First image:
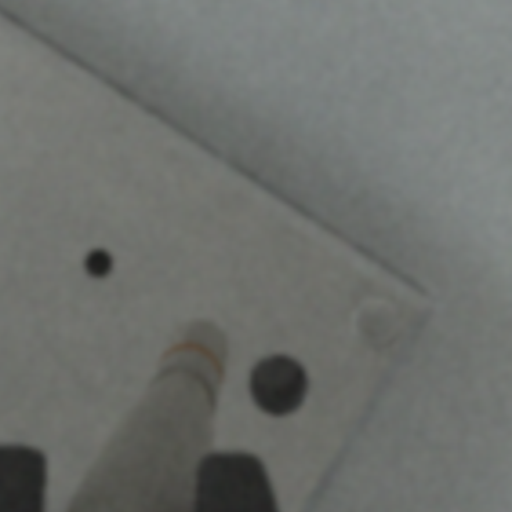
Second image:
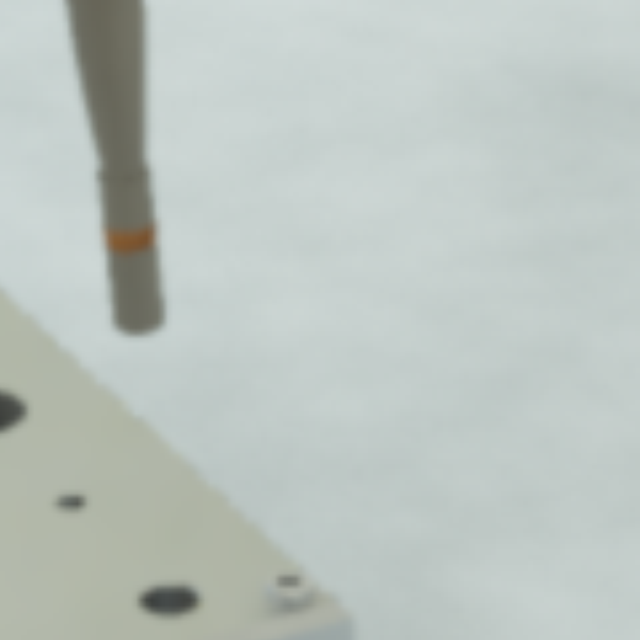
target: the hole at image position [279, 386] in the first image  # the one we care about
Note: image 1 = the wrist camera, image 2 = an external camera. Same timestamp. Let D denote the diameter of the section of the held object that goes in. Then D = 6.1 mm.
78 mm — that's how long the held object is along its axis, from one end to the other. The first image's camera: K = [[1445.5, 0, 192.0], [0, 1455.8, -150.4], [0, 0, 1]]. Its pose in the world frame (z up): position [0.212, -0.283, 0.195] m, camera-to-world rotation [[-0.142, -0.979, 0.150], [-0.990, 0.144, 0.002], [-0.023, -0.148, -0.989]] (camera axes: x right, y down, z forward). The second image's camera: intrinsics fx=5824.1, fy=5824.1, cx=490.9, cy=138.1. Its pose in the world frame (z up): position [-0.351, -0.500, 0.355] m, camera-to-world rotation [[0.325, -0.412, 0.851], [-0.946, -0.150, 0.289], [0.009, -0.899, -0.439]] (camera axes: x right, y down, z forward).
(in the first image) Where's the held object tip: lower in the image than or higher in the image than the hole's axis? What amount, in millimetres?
9.3 mm higher
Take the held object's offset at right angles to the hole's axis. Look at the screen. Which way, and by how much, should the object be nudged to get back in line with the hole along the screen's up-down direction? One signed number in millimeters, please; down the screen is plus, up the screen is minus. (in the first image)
+9.3 mm
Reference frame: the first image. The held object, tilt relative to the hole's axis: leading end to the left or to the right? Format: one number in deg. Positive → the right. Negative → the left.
+4
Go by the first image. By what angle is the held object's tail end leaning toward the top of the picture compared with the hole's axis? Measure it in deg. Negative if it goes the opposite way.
-2
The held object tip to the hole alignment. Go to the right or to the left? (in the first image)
right
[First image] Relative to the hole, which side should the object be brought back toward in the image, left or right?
Right
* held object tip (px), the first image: (199, 349)
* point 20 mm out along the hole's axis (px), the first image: (286, 428)
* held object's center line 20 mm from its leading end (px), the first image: (179, 405)
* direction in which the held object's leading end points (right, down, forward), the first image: [0.09, 0.11, 0.99]
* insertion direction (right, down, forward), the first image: [0.02, 0.15, 0.99]
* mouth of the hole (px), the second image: (170, 599)
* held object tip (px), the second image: (140, 323)
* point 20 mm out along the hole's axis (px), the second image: (167, 444)
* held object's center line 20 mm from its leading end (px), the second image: (122, 165)
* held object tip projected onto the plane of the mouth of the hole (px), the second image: (144, 544)
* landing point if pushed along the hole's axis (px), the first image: (203, 302)
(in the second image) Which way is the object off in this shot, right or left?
It's off to the left.
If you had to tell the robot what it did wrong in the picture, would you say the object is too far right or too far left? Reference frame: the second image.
I'd say it's too far left.
